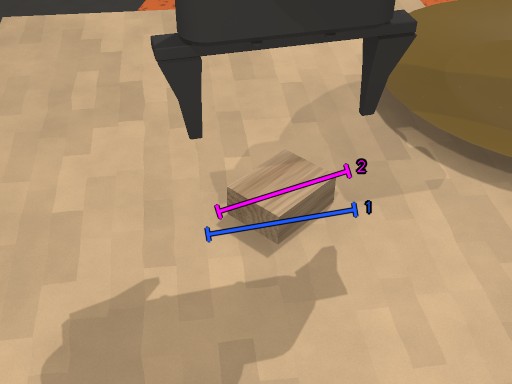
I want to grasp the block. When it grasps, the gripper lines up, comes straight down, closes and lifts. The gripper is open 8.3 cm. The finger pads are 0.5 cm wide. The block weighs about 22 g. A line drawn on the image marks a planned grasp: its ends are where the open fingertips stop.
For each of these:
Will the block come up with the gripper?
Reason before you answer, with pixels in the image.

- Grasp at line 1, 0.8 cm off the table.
Open fingertips: (208, 234) and (354, 209)
Way in: clear.
The fingers overlap it by 1.1 cm from their tips.
They meet a corner or a slope.
That's too steep for friction to hold.
Answer: No.
